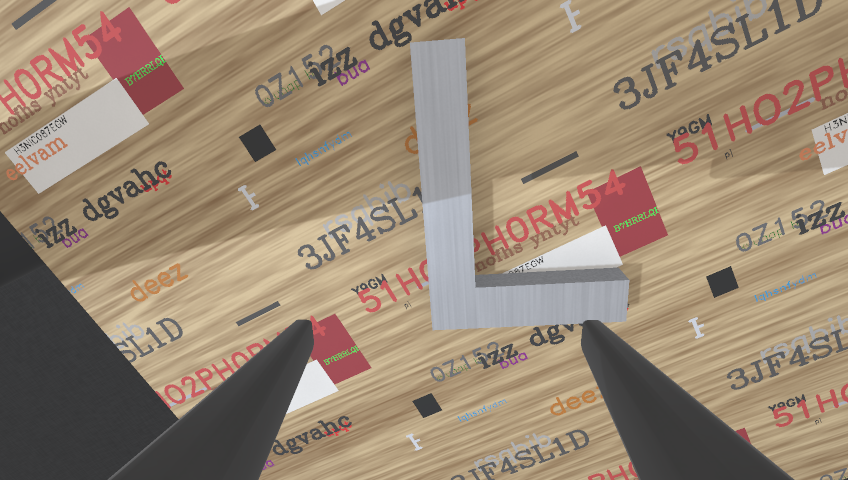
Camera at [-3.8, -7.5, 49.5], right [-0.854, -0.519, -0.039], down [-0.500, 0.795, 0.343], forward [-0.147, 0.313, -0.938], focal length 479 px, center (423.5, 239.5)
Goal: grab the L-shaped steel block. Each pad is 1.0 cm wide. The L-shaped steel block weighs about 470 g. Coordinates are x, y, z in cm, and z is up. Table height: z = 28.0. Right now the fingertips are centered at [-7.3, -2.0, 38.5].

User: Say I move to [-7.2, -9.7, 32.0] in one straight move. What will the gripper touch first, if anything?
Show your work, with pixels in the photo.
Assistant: Path of the gripper's tip: [445, 333] to [564, 61]
Height above the table: 10.5 cm to 4.0 cm
Nothing is in the way.
Answer: Nothing

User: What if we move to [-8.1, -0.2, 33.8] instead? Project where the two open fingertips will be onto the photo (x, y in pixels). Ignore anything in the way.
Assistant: [342, 310] and [532, 310]

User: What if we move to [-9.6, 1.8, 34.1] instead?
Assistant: [351, 372] and [536, 373]

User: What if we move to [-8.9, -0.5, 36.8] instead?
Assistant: [350, 362] and [578, 363]
